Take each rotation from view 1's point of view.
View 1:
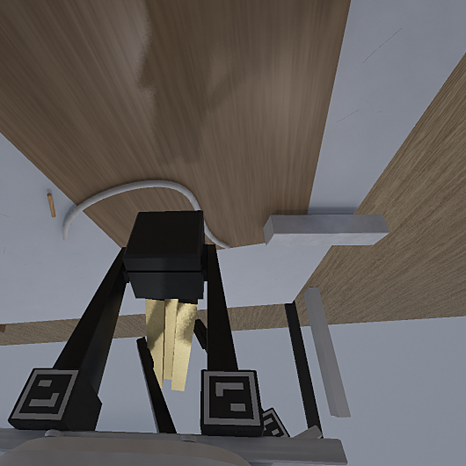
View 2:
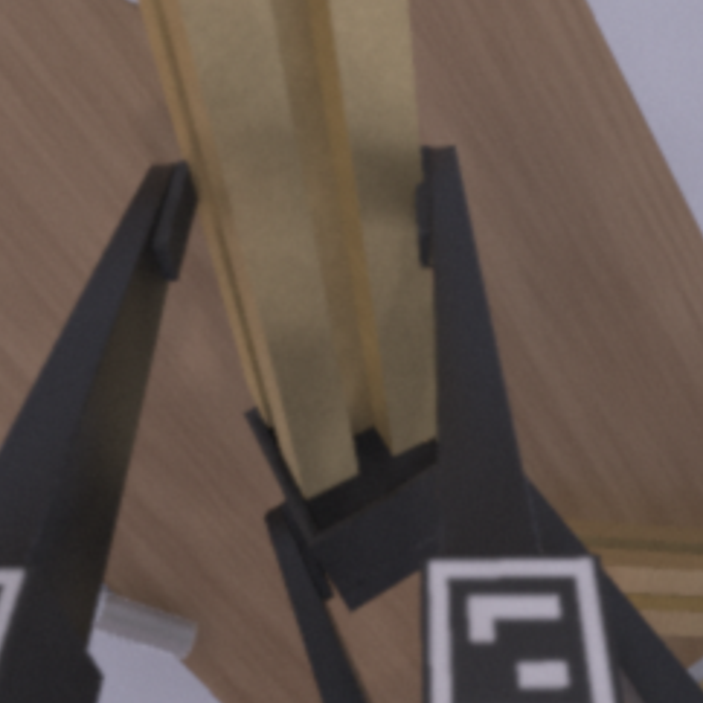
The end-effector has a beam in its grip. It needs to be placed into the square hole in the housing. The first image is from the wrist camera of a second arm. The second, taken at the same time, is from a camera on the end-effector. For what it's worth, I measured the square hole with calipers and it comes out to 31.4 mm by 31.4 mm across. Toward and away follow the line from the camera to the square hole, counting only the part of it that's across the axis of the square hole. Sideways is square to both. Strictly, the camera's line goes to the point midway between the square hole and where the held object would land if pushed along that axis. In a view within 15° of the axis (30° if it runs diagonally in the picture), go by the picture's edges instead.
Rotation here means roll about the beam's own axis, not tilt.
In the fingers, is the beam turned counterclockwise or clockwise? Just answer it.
Clockwise

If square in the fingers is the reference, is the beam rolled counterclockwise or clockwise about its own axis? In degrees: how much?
Clockwise, 28 degrees

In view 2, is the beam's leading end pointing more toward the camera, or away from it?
Away
